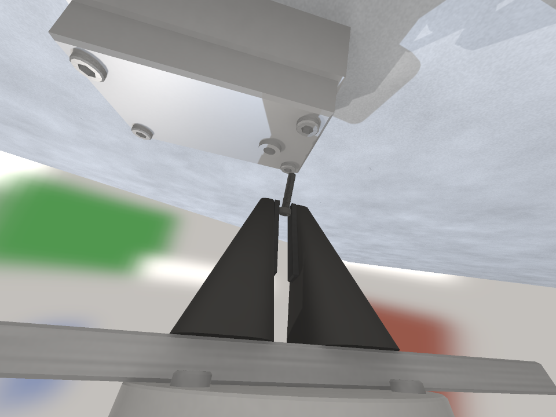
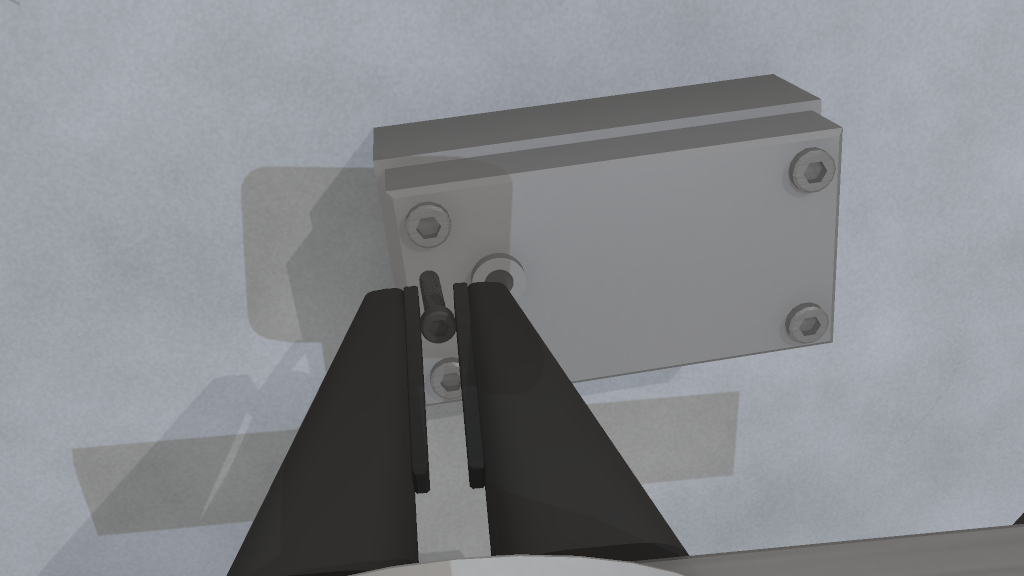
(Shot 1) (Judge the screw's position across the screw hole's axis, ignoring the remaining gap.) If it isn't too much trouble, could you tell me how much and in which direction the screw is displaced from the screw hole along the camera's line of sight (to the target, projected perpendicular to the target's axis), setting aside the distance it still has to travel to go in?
5 mm away from the camera
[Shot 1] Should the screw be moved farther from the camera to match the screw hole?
No
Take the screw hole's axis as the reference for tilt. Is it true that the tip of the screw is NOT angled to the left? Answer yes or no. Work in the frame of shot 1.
yes
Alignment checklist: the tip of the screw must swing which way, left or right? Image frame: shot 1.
left
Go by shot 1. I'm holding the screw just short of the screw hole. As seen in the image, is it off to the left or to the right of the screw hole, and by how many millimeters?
To the right, 10 mm
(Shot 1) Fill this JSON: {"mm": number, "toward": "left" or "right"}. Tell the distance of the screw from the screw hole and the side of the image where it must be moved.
{"mm": 10, "toward": "left"}
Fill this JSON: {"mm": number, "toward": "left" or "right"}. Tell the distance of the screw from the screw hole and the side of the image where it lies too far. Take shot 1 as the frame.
{"mm": 10, "toward": "right"}
